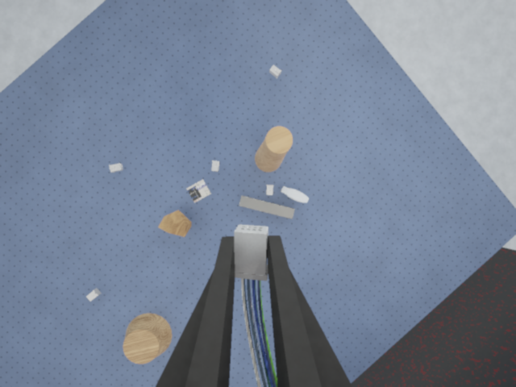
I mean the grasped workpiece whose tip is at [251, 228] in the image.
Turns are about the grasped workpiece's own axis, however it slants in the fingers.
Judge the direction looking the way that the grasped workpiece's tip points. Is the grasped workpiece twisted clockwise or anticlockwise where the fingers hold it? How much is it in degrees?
Anticlockwise, 9°
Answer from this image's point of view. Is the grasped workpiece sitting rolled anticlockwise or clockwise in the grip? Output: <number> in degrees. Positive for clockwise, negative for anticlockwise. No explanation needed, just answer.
9
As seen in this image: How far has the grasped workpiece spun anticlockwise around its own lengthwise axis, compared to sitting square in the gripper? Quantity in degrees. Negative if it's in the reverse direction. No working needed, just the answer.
-9
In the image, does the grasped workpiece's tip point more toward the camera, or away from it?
Toward
